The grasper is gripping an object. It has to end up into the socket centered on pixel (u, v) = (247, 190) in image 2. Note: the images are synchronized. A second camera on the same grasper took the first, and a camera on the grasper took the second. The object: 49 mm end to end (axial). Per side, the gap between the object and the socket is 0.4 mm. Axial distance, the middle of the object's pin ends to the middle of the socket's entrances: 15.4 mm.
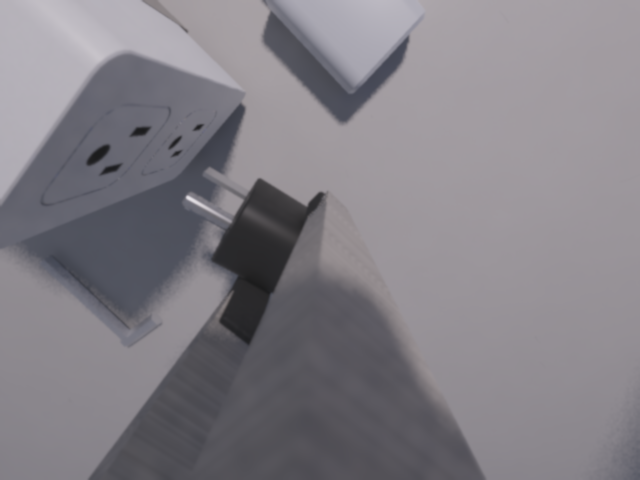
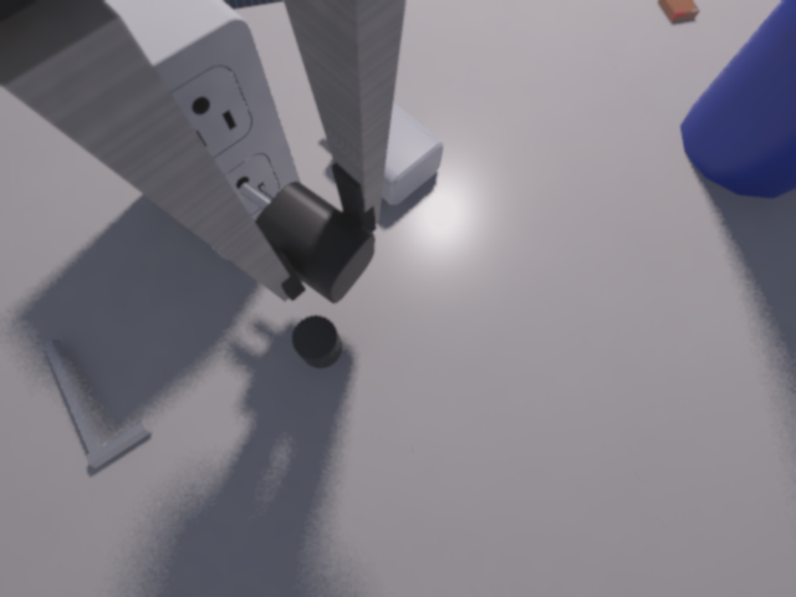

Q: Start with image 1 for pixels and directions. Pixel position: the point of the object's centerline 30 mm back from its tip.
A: (275, 239)
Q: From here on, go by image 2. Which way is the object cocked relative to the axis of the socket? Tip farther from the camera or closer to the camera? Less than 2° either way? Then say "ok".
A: Closer
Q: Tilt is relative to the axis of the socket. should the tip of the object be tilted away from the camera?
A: yes
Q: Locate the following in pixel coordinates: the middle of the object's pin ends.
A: (248, 195)
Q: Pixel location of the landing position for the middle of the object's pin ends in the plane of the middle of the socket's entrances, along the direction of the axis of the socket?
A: (223, 170)
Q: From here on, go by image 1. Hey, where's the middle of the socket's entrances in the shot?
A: (182, 141)
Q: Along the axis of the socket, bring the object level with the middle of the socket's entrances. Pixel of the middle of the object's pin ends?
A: (150, 155)
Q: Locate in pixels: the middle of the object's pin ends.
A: (191, 191)
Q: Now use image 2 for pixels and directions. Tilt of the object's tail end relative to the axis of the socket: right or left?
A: Right
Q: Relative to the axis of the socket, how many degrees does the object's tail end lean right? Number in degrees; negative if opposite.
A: 9
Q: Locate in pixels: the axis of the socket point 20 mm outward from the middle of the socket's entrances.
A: (277, 221)
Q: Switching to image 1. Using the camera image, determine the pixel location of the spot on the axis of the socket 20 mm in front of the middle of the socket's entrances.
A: (226, 181)
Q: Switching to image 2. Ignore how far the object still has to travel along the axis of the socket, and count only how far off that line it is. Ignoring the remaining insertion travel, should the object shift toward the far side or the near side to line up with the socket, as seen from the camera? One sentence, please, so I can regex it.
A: It should shift toward the far side.
